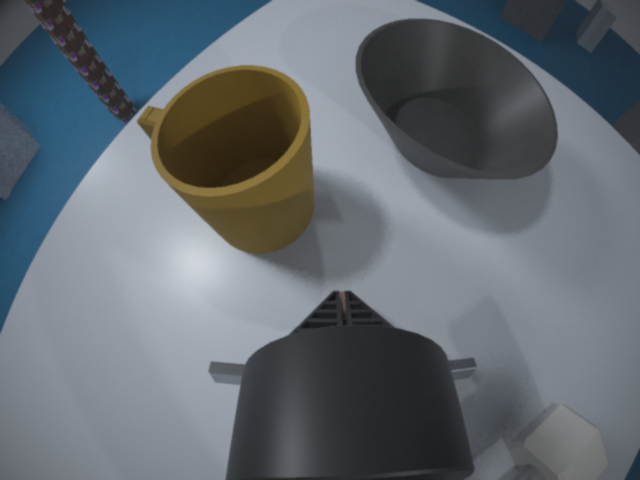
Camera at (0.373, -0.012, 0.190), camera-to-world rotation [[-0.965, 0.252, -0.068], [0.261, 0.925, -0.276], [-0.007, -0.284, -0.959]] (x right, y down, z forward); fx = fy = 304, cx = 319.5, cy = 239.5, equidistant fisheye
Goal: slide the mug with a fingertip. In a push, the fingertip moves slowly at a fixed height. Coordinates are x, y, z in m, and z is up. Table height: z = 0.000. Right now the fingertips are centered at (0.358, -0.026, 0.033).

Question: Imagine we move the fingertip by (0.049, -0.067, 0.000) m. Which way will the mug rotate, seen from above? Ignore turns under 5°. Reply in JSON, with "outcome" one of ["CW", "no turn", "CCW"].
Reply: {"outcome": "CW"}

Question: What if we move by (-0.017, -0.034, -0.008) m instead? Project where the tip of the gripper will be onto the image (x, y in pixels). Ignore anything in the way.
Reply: (353, 231)

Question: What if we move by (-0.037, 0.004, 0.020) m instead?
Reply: (421, 275)

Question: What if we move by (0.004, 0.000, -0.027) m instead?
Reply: (333, 301)
